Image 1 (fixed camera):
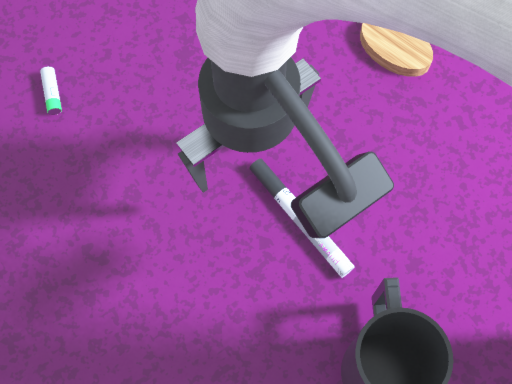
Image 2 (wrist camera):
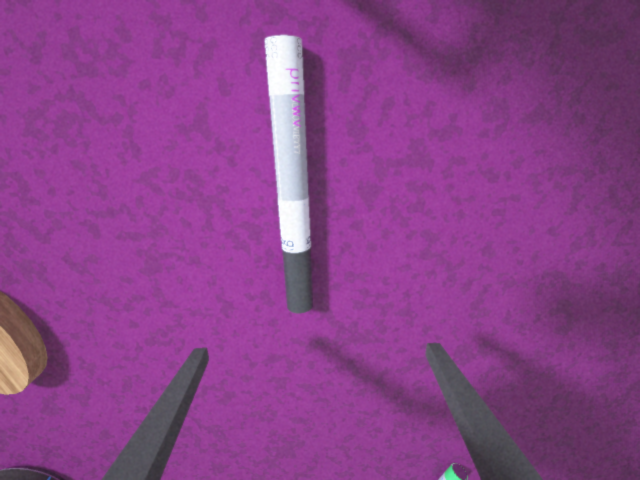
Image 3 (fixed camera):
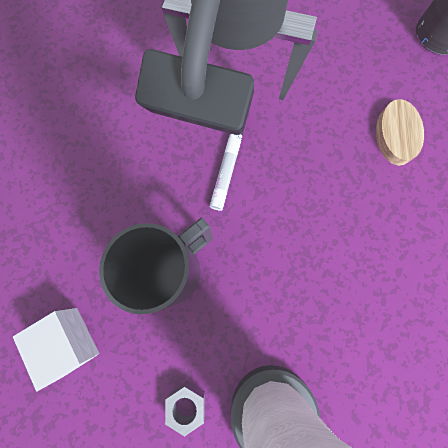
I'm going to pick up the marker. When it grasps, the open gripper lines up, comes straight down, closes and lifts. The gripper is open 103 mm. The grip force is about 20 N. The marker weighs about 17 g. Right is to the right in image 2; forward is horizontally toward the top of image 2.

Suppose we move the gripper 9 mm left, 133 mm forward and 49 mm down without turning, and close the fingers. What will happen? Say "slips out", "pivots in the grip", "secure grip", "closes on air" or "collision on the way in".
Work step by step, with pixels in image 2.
Open fingertips: (180, 43) and (409, 41)
Their height above the table: 5 mm
Way in: clear.
The fingers overlap it by 11 mm from their tips.
Width at the pads: 15 mm
Once gripped, the pads press on it head-on.
Weight: about 17 g
Center of mass: (293, 195), 69 mm horizontally from the middle of where it's gripped
The pads can hold that.
Answer: secure grip

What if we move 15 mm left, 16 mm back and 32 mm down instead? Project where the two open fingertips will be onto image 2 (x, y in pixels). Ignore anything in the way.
(203, 335) and (378, 331)

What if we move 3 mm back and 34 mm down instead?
(227, 314) and (405, 310)
